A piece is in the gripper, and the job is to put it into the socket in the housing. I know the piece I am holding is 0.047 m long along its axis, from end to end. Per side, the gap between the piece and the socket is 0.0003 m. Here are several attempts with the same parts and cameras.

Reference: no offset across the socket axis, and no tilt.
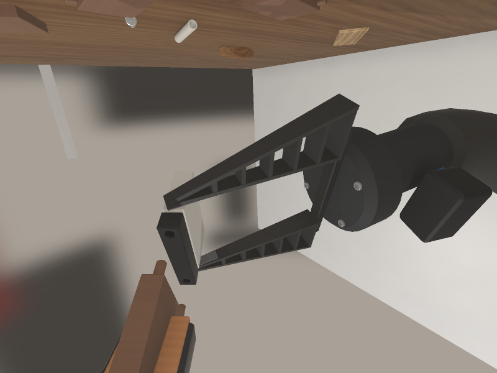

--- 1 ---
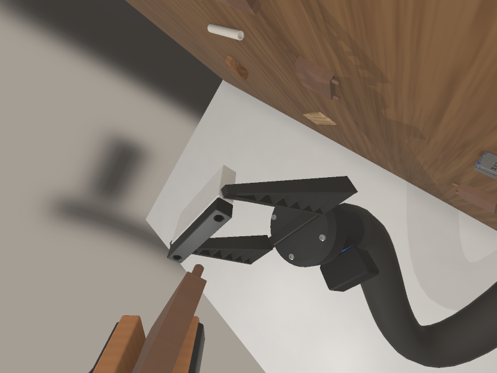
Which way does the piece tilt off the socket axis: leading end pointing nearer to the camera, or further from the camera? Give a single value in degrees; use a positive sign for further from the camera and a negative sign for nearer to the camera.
5

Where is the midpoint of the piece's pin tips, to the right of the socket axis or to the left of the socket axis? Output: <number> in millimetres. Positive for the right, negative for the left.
-1.0

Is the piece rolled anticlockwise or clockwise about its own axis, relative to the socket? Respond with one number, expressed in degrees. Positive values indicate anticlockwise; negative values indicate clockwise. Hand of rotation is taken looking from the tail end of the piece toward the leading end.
11

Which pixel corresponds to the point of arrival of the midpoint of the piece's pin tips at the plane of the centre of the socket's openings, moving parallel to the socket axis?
(194,242)

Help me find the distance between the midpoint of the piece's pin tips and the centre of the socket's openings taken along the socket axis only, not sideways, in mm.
28.0 mm

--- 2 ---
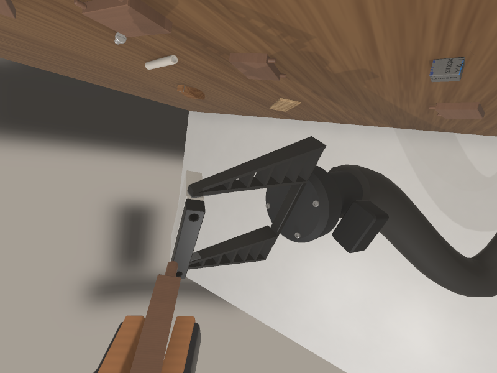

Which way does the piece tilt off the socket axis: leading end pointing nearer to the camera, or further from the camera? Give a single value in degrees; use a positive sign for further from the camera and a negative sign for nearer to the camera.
-11

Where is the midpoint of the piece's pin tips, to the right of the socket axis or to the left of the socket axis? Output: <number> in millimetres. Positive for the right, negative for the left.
-7.1

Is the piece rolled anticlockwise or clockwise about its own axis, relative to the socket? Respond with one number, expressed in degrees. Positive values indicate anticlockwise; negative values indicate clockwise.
3

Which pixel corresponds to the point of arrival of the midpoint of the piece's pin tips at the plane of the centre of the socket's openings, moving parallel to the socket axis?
(171,247)

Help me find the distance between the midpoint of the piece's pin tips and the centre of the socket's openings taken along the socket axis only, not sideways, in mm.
23.3 mm

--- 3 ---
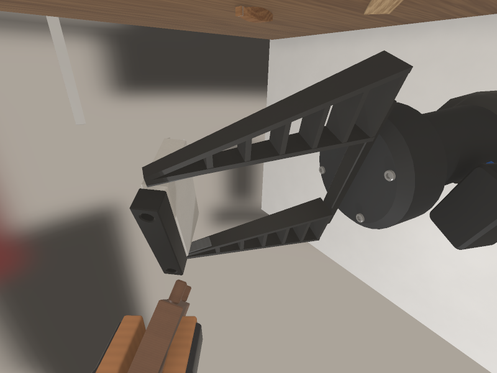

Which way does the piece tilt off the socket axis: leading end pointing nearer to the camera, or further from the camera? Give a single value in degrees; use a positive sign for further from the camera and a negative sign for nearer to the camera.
-17

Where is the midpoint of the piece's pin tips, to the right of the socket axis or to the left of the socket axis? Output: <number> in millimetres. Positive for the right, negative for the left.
13.8

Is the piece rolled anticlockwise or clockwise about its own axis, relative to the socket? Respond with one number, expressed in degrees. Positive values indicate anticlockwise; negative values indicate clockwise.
-10

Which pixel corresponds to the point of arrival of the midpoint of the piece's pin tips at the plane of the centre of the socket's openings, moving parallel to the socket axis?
(189,268)

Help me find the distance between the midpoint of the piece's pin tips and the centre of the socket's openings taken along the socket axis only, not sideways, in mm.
6.8 mm

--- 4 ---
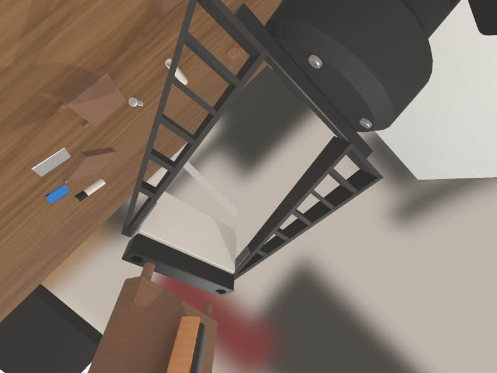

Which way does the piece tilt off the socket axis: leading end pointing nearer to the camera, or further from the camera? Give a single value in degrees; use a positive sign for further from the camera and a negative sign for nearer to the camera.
-2

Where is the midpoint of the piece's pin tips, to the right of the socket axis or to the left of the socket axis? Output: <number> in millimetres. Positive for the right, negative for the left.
1.0

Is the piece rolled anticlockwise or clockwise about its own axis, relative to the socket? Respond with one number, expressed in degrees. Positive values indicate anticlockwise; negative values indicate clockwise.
-23

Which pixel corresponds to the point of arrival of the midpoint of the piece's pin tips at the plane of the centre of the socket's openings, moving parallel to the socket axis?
(184,279)

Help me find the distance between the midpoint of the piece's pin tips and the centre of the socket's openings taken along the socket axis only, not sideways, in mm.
2.9 mm

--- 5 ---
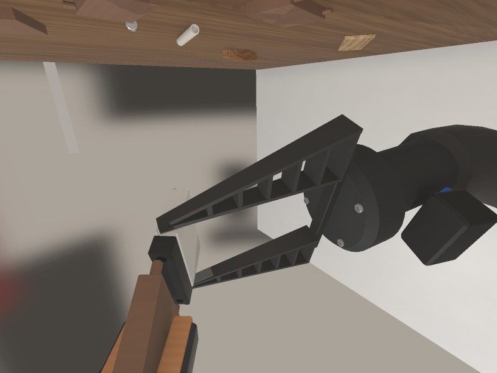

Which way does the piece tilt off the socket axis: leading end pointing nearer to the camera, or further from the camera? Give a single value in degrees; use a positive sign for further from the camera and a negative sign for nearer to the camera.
2

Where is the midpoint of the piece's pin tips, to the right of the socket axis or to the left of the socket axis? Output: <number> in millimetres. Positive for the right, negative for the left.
-1.3

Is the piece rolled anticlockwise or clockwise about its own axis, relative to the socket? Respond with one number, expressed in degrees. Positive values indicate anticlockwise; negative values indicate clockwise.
-1

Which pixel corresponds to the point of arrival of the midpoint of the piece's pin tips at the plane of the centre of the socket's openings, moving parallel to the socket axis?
(170,279)

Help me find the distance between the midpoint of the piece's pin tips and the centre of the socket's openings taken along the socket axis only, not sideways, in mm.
3.2 mm
